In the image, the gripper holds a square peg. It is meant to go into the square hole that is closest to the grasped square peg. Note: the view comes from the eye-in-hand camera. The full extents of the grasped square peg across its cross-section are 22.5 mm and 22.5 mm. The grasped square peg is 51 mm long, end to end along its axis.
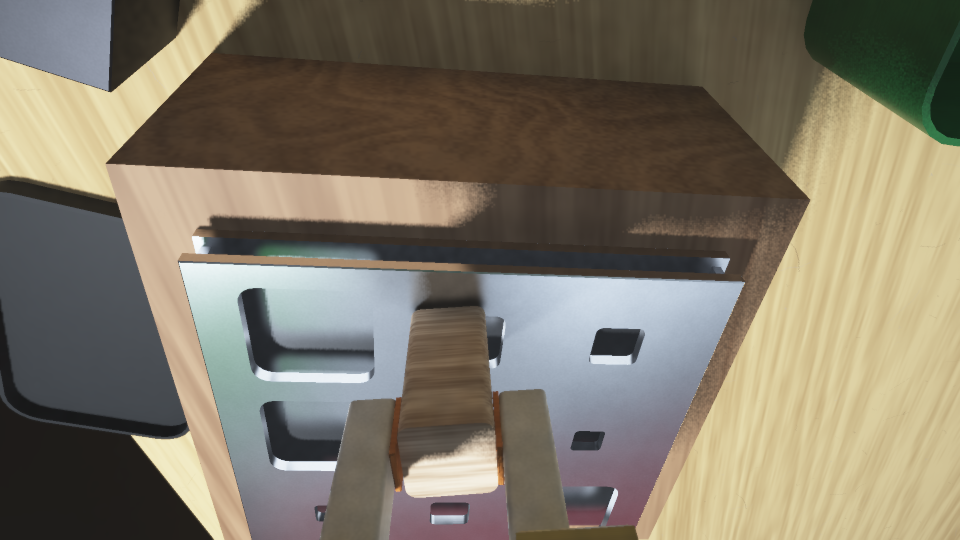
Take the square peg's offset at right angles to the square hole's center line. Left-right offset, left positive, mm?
5.1 mm
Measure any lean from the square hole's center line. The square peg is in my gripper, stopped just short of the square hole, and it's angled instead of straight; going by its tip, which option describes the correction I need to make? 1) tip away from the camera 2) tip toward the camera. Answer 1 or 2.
2
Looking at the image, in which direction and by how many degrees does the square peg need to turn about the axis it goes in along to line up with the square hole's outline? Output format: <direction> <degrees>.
clockwise 8
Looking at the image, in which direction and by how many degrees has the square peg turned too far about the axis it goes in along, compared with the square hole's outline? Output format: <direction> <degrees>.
counterclockwise 8
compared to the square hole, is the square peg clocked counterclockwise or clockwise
counterclockwise
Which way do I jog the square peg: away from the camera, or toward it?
away
